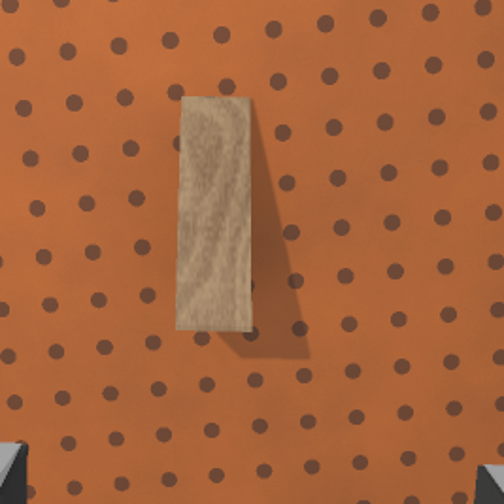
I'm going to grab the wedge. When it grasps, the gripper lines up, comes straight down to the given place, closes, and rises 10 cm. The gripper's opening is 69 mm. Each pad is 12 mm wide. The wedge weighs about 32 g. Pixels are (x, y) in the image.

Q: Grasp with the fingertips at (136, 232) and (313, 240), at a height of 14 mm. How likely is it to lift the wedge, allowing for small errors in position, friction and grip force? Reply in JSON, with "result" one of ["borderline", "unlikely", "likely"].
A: {"result": "likely"}
